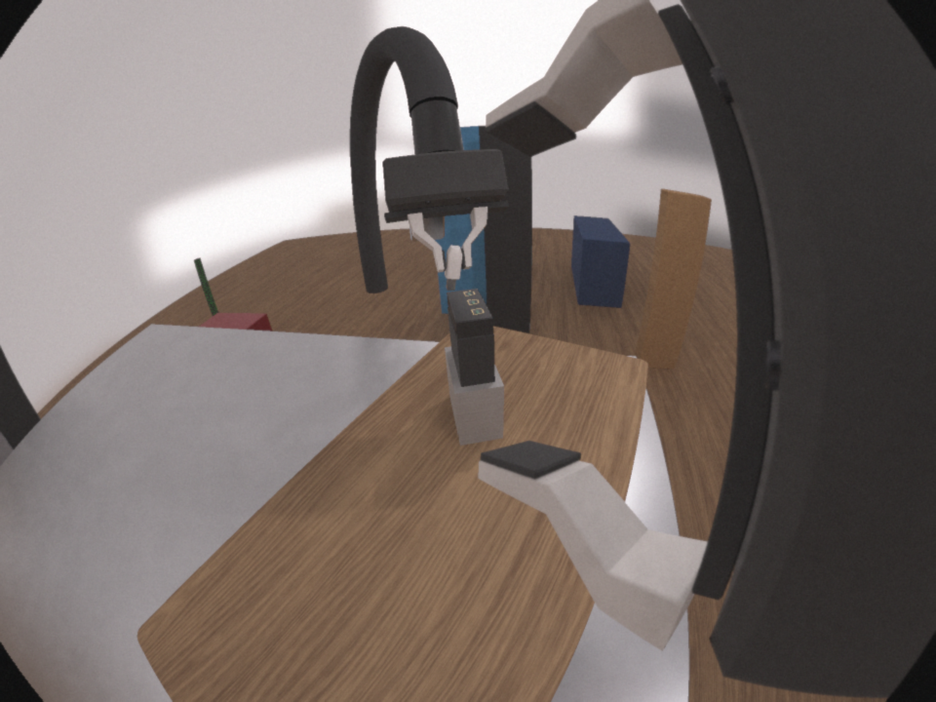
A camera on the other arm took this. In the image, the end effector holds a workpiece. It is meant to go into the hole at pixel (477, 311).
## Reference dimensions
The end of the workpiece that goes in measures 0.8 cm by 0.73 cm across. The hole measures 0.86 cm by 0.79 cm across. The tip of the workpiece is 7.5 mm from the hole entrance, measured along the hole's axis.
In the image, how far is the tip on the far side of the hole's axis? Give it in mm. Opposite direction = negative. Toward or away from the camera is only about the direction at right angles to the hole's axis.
34
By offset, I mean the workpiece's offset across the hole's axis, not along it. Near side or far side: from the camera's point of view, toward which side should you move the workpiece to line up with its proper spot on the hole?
Near side
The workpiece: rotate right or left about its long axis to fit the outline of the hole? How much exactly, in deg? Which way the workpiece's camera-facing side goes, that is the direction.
Unclear from this view: probably between 42° left and 11° right. A closer look or another angle would help.
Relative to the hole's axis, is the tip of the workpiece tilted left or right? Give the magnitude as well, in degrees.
Left, 10°
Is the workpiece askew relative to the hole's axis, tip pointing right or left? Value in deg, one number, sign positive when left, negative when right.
10
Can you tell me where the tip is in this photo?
(450, 289)
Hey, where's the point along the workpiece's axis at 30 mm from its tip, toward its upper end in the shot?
(454, 257)
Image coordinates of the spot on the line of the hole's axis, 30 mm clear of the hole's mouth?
(476, 277)
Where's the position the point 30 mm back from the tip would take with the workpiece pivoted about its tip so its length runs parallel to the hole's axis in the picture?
(447, 257)
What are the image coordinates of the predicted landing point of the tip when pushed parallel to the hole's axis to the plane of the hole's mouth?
(451, 296)
